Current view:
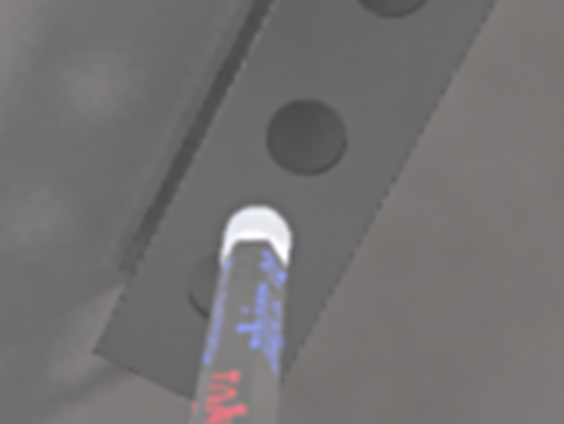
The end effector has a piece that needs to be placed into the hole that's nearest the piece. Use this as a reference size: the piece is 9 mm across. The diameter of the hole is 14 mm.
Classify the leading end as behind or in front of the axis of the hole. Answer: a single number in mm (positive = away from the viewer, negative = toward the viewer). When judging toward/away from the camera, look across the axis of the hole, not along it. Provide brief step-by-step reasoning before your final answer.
Leading end at [257, 235], hole at [306, 137]
Gap along the axis ≈ 44.7 mm
Pushed straight in, it lands at [266, 138]
Its miss has a component of 2.7 px away from the viewer
Scale that way ≈ 5.52 px/mm
Offset = 2.7 / 5.52 = 0.5 mm
Answer: 0.5
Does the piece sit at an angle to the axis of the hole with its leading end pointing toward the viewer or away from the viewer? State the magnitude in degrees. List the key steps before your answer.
If it were straight, the piece would be seen about 22° from end-on
It's seen about 19° from end-on
Its rear end leans 22 - 19 = 3° toward the viewer, so its leading end points away from the viewer
Answer: Away, 3°
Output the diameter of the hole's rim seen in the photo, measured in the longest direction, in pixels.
81 px
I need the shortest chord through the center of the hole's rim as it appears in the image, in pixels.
76 px
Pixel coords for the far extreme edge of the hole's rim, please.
[304, 176]
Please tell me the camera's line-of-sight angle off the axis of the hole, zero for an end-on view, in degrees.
18°
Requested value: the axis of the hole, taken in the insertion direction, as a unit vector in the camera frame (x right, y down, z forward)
[0.08, -0.25, 0.96]
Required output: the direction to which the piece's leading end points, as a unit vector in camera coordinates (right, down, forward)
[0.09, -0.20, 0.97]
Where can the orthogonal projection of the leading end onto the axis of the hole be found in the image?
[306, 234]
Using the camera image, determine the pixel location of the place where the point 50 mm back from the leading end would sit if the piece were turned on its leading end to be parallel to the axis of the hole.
[243, 404]
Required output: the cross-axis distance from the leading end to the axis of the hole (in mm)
7.0 mm
